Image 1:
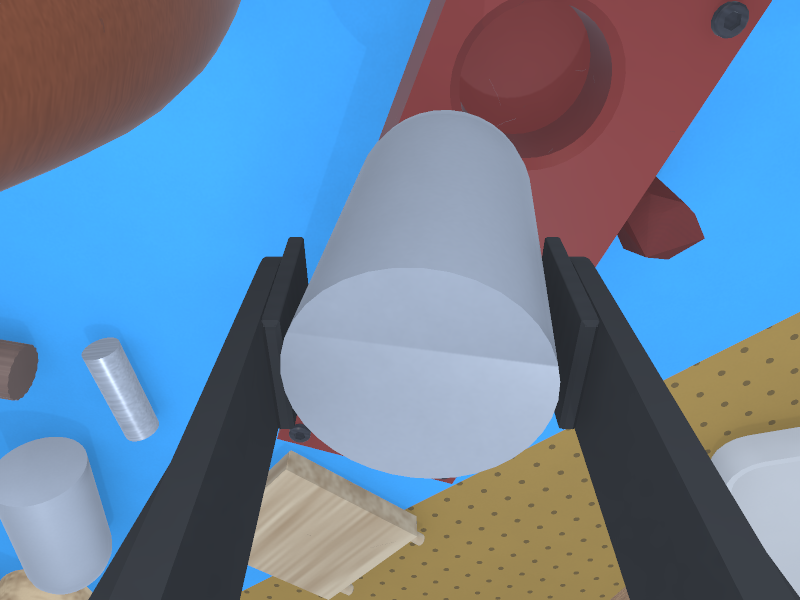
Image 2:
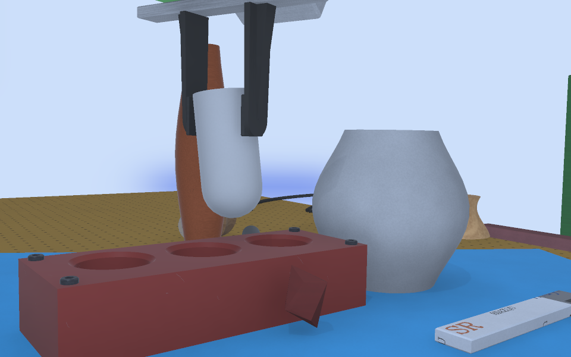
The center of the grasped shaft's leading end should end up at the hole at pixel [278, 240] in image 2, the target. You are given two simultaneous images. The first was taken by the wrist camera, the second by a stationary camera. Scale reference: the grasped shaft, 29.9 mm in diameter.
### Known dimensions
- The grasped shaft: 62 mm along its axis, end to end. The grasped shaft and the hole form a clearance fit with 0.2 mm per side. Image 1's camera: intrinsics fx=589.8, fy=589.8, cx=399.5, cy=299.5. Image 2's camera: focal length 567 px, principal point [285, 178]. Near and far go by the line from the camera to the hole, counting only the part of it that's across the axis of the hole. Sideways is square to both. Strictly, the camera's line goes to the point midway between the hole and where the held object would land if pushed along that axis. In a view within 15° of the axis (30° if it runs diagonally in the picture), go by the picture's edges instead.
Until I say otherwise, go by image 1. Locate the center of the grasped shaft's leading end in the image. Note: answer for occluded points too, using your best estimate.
[447, 168]

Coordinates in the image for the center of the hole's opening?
[536, 87]

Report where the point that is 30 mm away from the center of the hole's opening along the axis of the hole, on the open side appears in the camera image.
[574, 137]

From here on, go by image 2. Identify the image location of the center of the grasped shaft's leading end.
[235, 217]

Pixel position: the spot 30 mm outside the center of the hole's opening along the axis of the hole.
[279, 179]

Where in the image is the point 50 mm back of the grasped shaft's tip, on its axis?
[225, 116]

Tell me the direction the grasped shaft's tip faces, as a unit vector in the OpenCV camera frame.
[0.09, 1.00, 0.02]

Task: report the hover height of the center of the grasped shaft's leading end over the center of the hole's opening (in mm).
11 mm

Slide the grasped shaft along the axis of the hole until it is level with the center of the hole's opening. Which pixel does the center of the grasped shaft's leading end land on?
[234, 239]

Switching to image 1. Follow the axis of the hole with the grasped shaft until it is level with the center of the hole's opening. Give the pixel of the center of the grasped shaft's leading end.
[443, 148]

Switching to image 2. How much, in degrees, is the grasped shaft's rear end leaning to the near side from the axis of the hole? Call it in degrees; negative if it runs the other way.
-3.3

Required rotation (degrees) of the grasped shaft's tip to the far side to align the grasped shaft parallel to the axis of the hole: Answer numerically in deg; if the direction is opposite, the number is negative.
3.3

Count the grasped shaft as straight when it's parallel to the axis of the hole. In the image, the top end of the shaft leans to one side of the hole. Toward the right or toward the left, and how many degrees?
Toward the left, 6.0°

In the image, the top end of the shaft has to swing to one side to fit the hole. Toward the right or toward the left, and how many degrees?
Toward the right, 6.0°

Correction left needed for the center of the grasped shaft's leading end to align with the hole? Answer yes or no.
no

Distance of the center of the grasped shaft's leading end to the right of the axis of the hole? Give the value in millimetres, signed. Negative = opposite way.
-22
